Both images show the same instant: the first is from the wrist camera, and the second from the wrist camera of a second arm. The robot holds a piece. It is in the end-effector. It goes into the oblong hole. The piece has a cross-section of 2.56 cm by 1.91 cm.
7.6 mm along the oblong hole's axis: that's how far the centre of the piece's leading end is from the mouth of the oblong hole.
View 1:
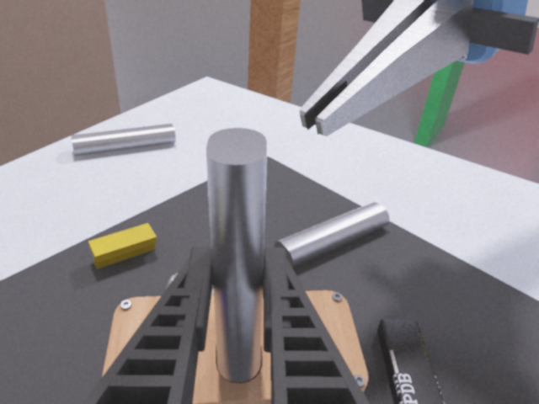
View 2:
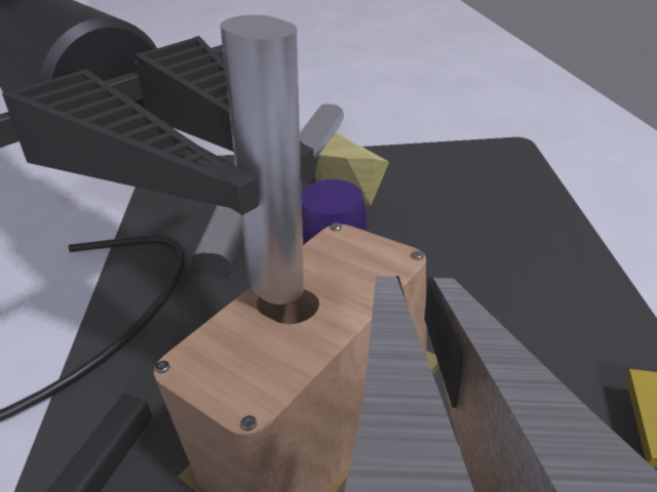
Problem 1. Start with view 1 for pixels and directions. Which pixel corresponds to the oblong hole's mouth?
(239, 354)

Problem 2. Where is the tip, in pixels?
(239, 356)

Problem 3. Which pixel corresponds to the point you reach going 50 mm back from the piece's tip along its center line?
(238, 276)

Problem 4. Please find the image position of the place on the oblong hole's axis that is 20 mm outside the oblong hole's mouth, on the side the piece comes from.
(240, 330)

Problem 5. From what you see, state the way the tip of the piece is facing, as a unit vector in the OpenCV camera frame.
[-0.03, 0.83, 0.56]

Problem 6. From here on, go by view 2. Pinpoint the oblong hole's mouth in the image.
(287, 303)

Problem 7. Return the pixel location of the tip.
(275, 284)

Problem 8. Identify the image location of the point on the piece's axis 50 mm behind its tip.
(269, 184)

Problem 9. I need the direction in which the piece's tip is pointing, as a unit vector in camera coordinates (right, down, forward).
[-0.01, 0.78, 0.62]

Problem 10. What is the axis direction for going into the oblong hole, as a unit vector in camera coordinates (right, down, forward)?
[0.10, 0.81, 0.58]

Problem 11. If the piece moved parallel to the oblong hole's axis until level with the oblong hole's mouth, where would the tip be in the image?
(278, 298)

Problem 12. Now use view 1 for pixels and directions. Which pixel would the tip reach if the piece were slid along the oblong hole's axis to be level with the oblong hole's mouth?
(238, 365)

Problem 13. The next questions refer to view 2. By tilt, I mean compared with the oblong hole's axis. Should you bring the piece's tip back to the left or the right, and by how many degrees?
The right, 5.6°

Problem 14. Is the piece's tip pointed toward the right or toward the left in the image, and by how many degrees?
Toward the left, 5.6°

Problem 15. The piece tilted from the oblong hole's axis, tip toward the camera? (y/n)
No

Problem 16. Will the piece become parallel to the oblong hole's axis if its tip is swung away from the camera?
No

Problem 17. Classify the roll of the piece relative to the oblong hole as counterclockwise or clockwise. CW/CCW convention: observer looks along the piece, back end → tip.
Clockwise

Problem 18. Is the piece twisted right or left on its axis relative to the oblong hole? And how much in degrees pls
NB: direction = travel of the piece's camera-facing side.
Left, 5.2°

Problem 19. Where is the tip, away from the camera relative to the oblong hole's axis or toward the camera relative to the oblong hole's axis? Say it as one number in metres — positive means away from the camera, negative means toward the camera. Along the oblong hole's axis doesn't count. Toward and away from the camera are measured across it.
0.0045

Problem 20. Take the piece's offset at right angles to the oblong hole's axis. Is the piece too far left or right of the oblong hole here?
left

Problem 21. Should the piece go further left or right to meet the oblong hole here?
right
